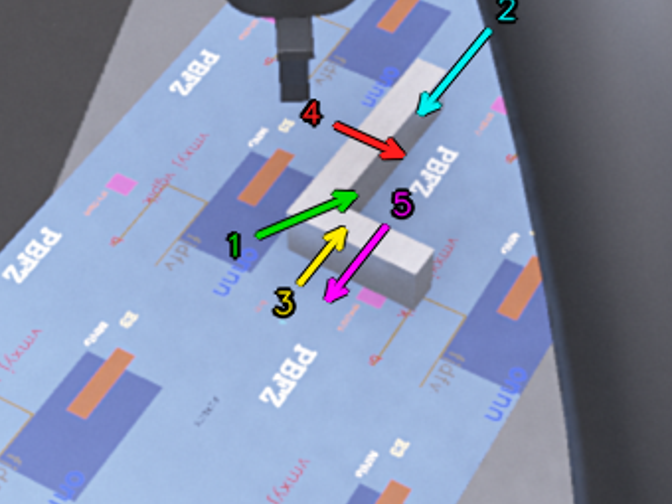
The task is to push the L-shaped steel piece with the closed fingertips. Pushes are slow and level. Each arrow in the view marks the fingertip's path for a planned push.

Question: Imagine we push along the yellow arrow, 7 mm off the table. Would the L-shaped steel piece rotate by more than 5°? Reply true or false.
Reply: false
